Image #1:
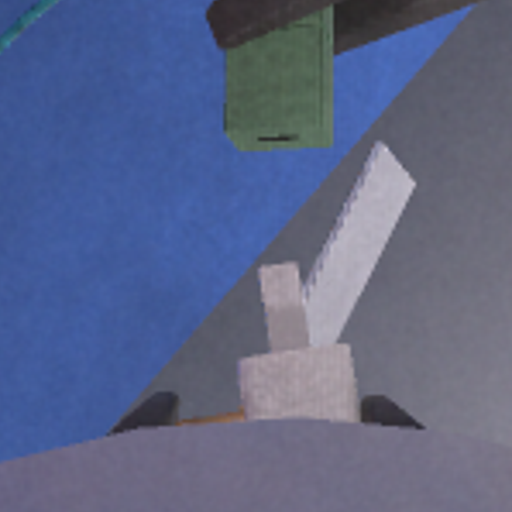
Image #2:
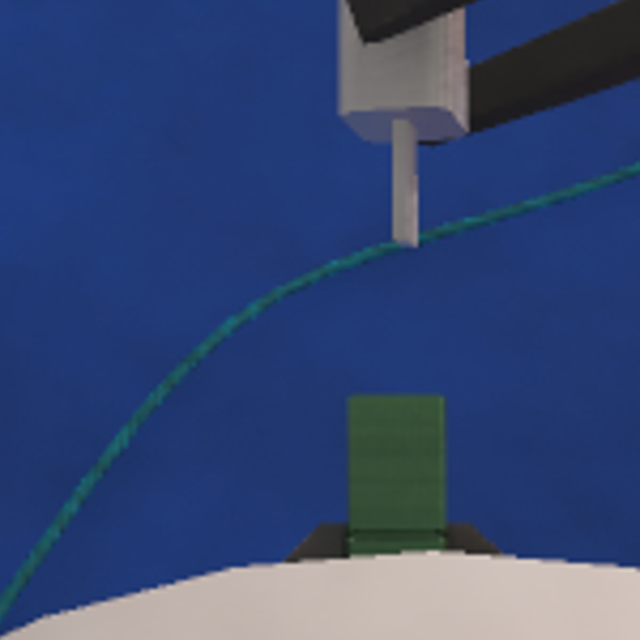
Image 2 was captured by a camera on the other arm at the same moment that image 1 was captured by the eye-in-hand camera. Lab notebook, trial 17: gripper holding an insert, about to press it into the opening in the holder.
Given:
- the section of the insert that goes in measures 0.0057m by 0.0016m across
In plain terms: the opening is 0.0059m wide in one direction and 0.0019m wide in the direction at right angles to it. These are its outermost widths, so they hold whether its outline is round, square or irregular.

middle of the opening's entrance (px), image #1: (279, 138)
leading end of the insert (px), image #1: (277, 265)
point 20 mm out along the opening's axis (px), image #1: (277, 271)
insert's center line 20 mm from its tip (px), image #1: (299, 400)
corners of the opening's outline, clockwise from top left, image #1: (258, 137), (297, 135), (299, 139), (260, 141)
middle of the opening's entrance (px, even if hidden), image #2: (396, 410)
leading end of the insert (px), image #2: (405, 244)
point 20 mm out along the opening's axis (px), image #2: (395, 240)
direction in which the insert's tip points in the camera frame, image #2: [0.01, 1.00, -0.01]
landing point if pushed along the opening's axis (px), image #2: (406, 409)
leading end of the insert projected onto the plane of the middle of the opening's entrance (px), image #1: (279, 136)

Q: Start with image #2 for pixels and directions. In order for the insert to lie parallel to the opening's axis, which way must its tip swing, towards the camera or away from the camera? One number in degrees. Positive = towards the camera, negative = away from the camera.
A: 10

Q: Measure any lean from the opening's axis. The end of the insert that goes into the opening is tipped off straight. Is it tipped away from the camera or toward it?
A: away

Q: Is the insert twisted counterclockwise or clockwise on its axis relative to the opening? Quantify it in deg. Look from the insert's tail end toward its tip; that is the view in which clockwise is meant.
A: clockwise, 13°

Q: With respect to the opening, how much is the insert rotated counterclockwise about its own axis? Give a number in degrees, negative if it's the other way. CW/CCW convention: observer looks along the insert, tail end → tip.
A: -13

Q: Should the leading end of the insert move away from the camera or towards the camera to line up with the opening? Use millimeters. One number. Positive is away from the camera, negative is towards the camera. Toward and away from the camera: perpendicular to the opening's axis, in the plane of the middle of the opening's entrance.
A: 0.2

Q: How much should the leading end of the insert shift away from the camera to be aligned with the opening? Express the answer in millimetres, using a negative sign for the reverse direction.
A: 0.2

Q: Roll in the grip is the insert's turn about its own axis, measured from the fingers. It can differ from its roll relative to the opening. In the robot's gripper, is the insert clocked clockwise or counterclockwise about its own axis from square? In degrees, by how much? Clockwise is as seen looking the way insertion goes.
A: 0°
